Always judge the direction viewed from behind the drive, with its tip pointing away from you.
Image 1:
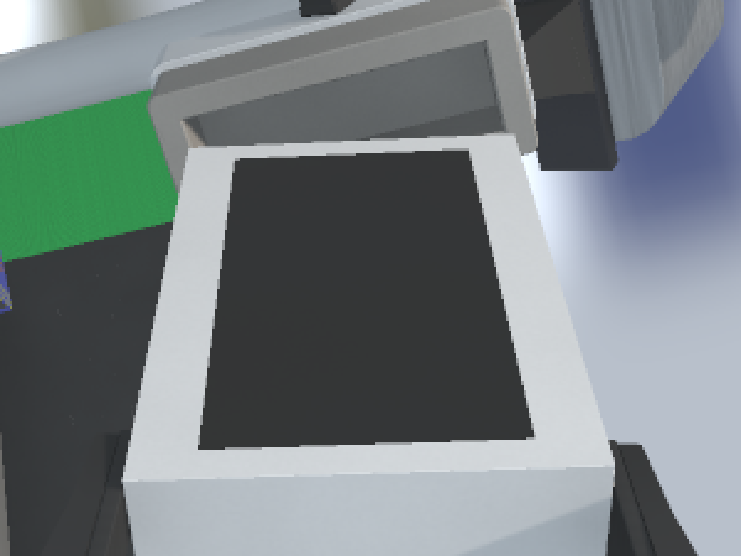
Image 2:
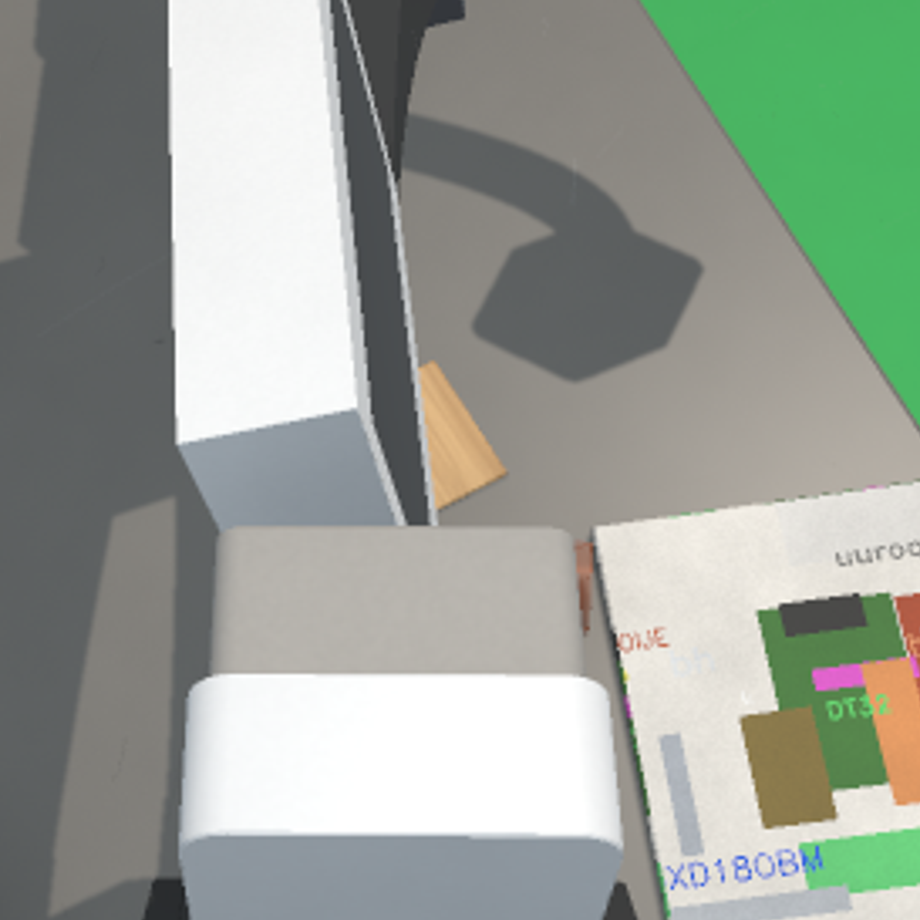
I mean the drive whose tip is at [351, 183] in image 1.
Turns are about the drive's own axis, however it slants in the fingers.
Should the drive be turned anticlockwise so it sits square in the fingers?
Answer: no

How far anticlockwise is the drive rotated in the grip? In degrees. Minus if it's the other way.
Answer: 2.9
